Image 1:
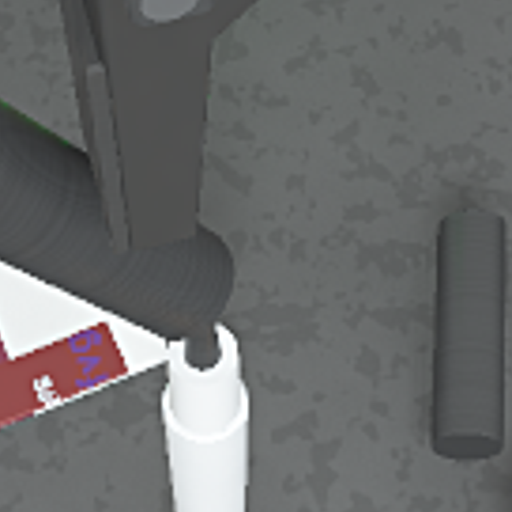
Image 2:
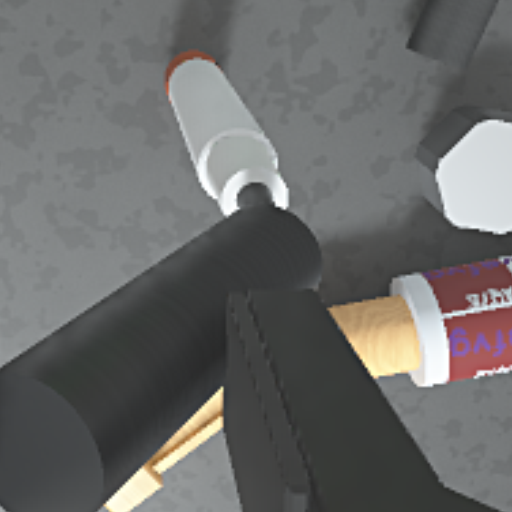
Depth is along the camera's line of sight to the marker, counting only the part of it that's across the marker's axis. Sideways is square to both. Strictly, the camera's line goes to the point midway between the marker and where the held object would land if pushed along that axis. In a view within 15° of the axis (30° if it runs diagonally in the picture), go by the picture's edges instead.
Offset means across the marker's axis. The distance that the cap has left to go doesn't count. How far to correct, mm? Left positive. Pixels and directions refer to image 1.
-1.7 mm

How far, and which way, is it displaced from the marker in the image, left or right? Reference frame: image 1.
1.7 mm left

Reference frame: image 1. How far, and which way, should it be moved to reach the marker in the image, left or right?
1.7 mm right

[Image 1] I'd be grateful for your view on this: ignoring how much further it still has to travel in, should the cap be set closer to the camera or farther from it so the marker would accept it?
farther

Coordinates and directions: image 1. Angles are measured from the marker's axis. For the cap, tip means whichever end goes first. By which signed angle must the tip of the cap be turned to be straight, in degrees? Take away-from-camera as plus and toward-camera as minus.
-6°

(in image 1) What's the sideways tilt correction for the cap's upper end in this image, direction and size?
Right, 32°
